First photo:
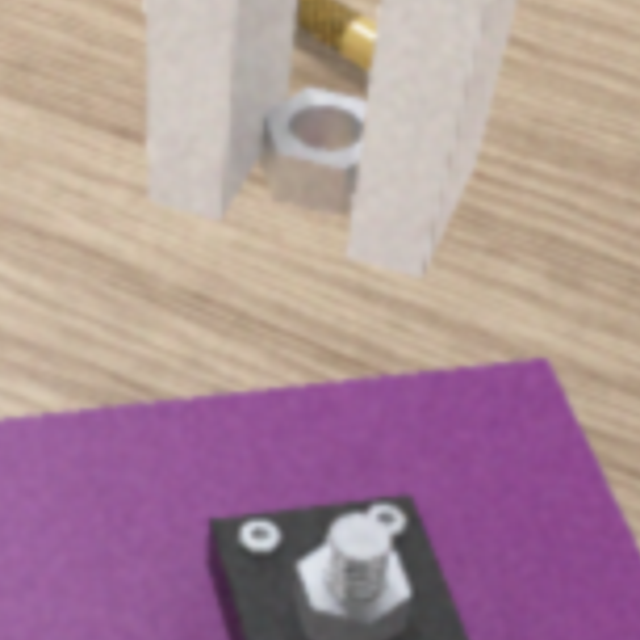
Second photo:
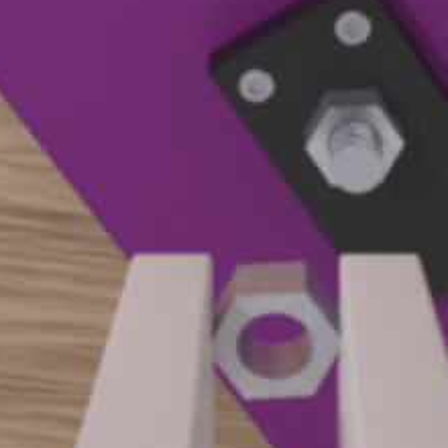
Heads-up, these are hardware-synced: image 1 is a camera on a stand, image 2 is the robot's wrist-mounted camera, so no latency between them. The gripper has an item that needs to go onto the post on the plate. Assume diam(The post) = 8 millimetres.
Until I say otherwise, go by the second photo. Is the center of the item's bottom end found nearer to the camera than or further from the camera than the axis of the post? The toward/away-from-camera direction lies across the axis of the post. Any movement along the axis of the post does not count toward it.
Nearer

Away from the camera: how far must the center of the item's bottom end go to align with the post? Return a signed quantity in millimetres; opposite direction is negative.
6.7

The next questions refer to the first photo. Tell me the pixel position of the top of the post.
x=361, y=535

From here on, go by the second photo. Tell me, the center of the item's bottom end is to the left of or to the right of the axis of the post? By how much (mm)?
Left, 11.6 mm

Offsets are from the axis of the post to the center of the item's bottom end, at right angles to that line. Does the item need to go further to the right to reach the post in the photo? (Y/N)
Y

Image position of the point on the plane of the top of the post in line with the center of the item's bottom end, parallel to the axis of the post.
x=275, y=132

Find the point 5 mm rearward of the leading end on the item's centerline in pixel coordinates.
x=275, y=337

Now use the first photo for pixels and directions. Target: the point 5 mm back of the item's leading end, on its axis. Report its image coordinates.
x=325, y=140

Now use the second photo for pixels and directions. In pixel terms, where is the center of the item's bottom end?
x=275, y=312

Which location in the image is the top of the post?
x=357, y=169

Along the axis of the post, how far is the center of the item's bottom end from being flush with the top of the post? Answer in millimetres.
47.7 mm

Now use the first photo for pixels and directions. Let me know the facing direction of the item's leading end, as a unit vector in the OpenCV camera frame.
[-0.07, 0.71, 0.70]

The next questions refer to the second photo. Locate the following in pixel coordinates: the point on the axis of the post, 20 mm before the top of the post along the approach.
x=365, y=237

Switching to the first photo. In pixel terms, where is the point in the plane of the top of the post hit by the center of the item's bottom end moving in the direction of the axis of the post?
x=285, y=476

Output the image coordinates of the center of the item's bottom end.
x=321, y=176

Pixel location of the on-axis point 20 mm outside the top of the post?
x=379, y=419
